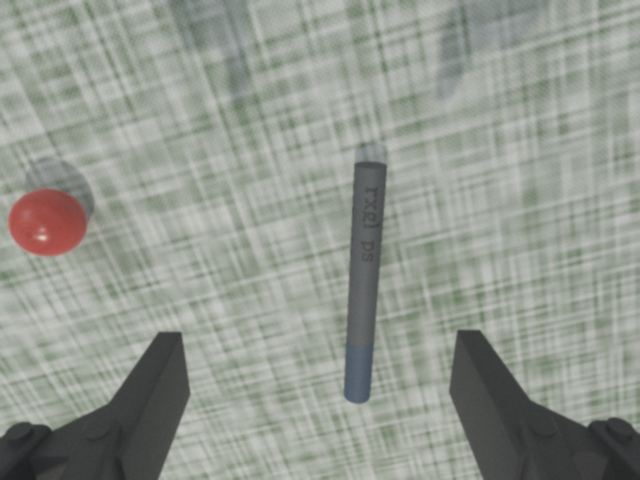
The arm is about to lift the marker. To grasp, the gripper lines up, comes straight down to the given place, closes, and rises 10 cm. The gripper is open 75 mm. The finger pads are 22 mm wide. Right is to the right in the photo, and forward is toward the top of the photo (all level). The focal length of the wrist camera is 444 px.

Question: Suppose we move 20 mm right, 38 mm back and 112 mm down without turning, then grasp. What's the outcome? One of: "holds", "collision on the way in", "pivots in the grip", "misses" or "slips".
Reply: holds
